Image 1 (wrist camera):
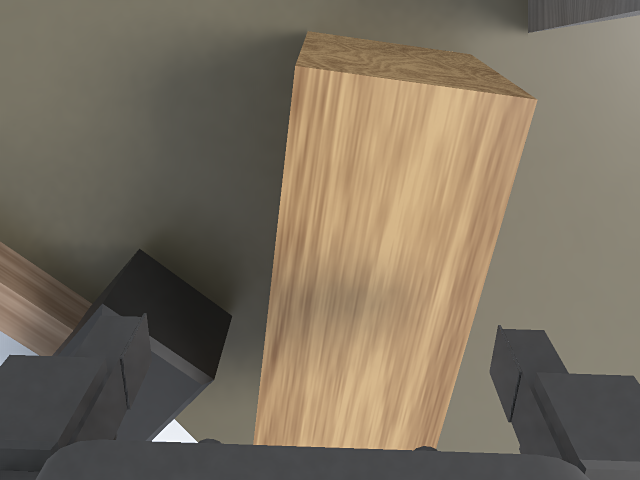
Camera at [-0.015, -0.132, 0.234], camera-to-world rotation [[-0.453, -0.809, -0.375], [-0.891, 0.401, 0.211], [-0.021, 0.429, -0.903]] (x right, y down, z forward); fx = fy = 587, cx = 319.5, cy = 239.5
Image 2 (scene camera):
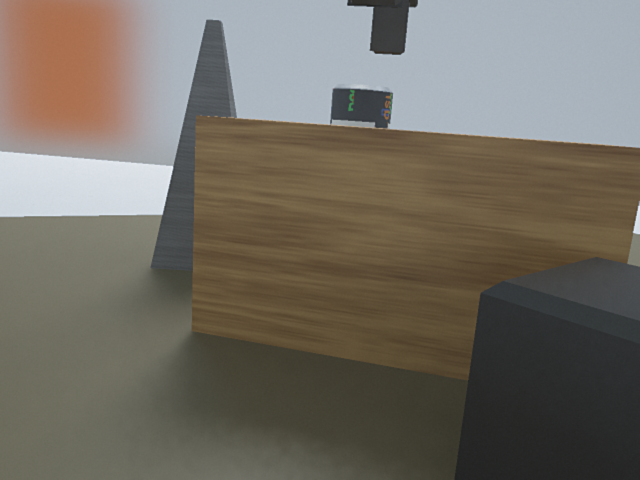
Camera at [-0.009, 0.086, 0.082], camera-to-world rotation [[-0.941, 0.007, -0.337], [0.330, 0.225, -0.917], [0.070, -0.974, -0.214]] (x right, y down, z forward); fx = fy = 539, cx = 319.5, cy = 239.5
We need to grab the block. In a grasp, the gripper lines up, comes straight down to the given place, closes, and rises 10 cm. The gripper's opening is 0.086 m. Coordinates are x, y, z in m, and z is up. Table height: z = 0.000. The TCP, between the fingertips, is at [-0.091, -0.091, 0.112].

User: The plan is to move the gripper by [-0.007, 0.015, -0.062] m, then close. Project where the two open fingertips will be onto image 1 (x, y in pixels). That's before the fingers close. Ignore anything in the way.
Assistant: [175, 267] and [417, 275]

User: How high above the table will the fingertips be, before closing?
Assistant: 0.050 m

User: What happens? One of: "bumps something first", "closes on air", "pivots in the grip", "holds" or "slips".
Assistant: bumps something first
